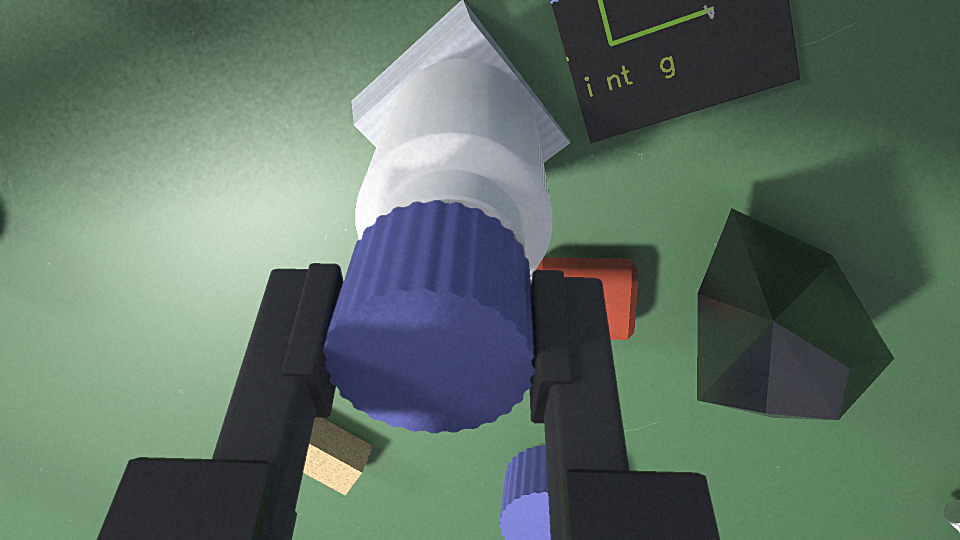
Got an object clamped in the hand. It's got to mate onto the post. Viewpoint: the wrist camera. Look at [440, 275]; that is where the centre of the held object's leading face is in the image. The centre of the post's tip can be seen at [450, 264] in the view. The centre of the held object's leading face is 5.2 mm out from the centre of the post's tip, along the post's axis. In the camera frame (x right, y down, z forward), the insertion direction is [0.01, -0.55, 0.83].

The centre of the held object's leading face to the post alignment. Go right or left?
Right
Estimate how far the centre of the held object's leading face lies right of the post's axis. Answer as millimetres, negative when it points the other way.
-2
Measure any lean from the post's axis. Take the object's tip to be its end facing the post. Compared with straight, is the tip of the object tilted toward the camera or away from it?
The tip is tilted 5.4° toward the camera.
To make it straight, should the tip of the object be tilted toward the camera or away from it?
The tip should be tilted 5.4° away from the camera.
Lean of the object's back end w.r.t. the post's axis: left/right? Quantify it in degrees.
Left, 0.6°
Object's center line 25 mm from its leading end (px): [430, 353]
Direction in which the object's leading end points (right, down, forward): [0.03, -0.63, 0.78]
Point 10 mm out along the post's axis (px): [448, 288]
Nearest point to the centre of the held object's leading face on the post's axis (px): [449, 276]
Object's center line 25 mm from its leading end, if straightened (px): [433, 345]
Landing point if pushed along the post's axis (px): [442, 263]
